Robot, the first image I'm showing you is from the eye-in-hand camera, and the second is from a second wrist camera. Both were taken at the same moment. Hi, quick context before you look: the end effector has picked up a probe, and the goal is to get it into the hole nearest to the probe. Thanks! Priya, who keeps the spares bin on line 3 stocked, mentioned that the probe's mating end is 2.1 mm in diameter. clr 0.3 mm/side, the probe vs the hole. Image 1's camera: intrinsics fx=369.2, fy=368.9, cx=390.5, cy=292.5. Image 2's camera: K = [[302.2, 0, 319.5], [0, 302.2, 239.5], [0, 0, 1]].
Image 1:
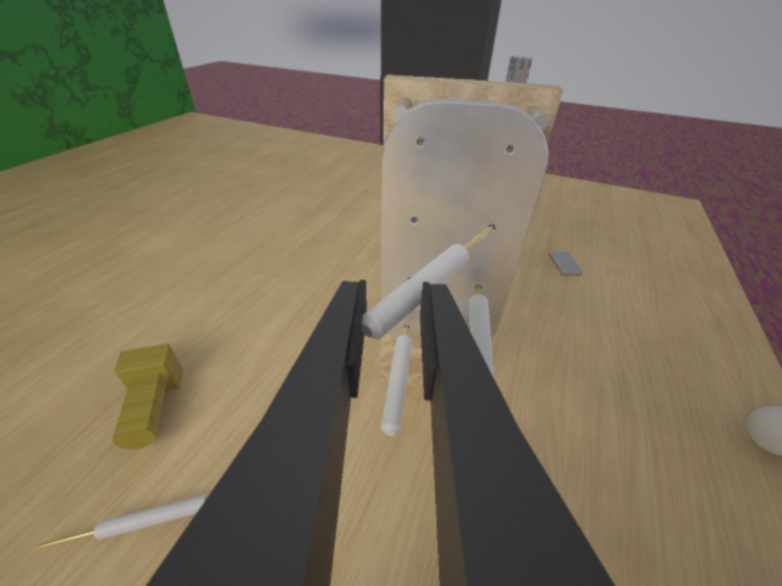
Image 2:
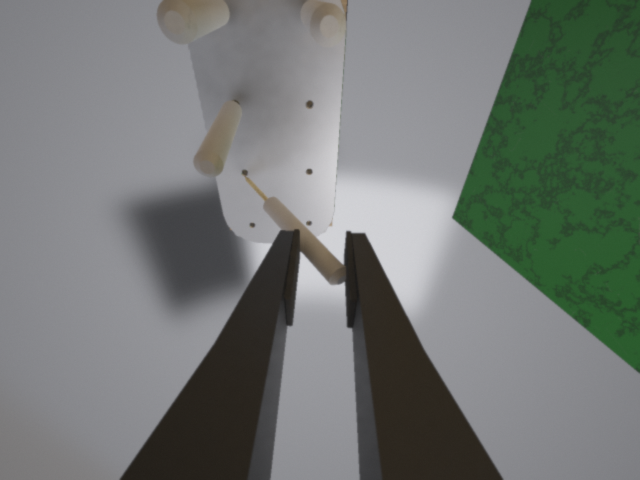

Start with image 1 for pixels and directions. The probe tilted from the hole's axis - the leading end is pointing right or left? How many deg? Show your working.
Leading end at (492, 226)
50 mm back along its center line: (418, 288)
If it were straight, that would be at (504, 319)
The difference has a component of 81.0 px left
At about 3.61 px/mm, that's 81.0 / 3.61 = 22.4 mm
Its rear end leans asin(22.4 / 50) = 27° that way, so its leading end points right
So: Right, 27°
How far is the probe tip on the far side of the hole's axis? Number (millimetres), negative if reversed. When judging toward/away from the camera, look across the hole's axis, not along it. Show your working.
Image 1: leading end at (492, 226), hole at (491, 227)
Image 2: leading end at (245, 176), hole at (244, 172)
Let g be the gap along the axis, d the offset away from image 1's camera, and s the offset to the right in image 1
s ≈ 0.3 mm
In image 1 it looks -0.4 mm out along the axis: 0.5 g + 0.86 d = -0.4
In image 2 it looks 1.6 mm out along the axis: 0.46 g - 0.72 d + 0.51 s = 1.6
Solving: g = 1.3 mm, d = -1.2 mm
So: -1.2
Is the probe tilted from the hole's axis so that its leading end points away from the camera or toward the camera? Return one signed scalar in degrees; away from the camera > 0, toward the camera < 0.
12
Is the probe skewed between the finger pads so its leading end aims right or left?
Right
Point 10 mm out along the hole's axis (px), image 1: (493, 241)
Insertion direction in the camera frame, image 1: [0.14, -0.64, 0.76]
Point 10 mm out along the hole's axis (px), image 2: (242, 183)
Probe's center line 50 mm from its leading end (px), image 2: (302, 238)
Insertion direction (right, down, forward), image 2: [-0.09, -0.63, 0.77]
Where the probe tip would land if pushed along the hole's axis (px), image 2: (245, 175)
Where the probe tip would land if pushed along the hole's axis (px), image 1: (492, 225)
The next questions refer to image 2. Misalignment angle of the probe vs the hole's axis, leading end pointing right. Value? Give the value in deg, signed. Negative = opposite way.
-28
